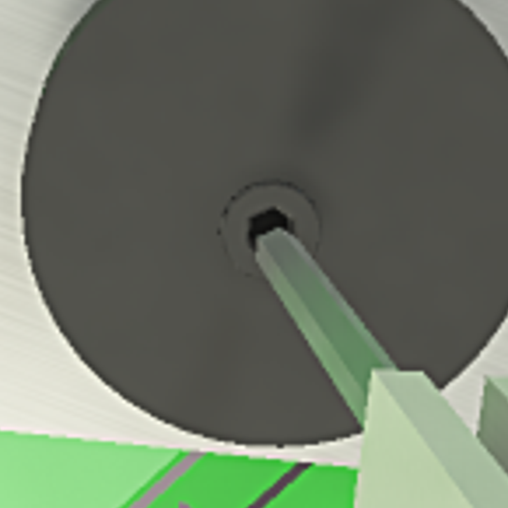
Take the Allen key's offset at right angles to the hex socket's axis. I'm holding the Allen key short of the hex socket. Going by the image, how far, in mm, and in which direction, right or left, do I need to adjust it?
1 mm, right
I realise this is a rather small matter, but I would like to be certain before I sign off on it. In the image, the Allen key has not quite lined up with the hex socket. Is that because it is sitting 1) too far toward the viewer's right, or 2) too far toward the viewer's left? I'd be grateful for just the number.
2
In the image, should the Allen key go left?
No
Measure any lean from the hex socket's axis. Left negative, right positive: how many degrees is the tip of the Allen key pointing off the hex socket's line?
-4°
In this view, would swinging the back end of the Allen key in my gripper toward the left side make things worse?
No
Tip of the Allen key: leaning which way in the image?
Left
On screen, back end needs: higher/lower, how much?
Higher, 3°
